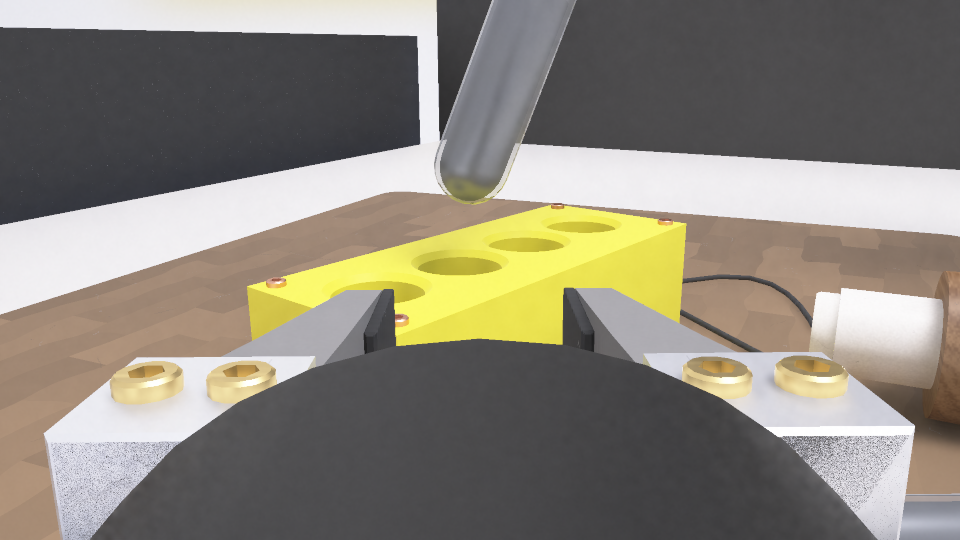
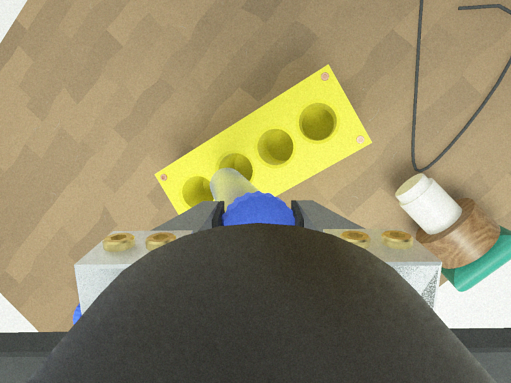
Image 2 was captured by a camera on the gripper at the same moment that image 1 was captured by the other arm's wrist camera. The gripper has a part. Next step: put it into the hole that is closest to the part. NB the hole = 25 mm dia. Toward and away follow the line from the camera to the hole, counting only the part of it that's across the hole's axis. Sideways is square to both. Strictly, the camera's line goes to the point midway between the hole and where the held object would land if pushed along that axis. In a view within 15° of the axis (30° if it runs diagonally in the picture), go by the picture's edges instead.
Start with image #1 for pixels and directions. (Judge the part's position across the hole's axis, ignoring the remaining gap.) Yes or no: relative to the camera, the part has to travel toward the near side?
No

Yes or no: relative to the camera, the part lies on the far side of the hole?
No

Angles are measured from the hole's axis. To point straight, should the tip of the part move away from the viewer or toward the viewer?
away

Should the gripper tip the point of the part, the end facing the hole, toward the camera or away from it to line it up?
Away from it

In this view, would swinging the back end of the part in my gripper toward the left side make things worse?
No

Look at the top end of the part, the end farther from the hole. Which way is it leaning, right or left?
Right

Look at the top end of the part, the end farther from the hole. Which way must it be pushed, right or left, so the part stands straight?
Left
